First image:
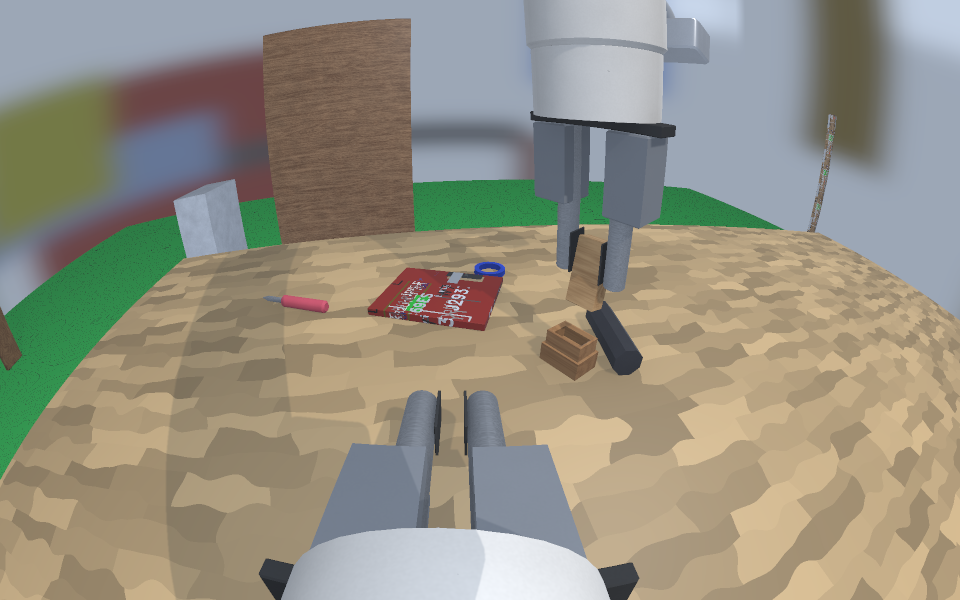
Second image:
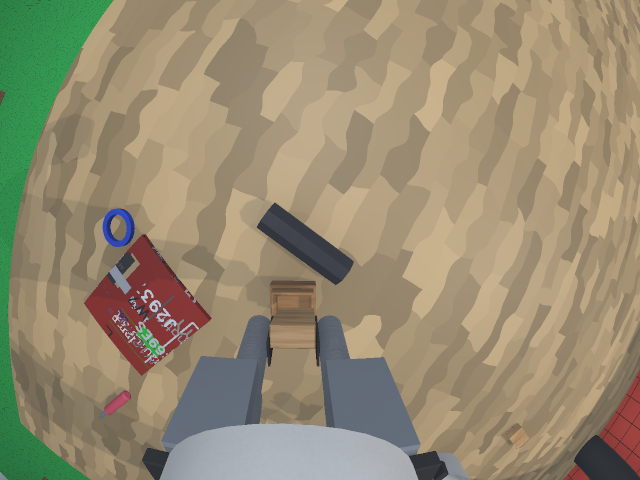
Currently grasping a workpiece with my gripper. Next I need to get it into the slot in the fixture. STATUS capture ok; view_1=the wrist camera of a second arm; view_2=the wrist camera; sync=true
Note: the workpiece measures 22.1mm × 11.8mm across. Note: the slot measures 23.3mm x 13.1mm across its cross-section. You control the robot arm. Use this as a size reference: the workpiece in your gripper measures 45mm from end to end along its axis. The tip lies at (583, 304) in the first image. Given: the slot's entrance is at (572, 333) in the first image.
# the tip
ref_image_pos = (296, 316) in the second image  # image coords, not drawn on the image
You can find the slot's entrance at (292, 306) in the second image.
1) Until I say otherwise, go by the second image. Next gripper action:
Swing the workpiece's tail end 9 degrees away from the camera, pivoting on its tip. Shift the workpiece 3.4 mm left and 1.9 mm away from the camera. Then push it straight in.
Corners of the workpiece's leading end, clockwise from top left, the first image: (566, 299), (575, 297), (600, 309), (591, 312)
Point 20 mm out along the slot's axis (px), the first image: (576, 309)
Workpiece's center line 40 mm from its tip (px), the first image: (596, 246)
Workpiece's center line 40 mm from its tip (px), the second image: (293, 334)
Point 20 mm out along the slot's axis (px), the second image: (291, 316)
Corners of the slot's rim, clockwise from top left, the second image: (275, 297), (308, 297), (308, 314), (276, 314)
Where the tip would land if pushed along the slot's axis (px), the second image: (297, 304)
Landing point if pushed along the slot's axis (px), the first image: (577, 335)
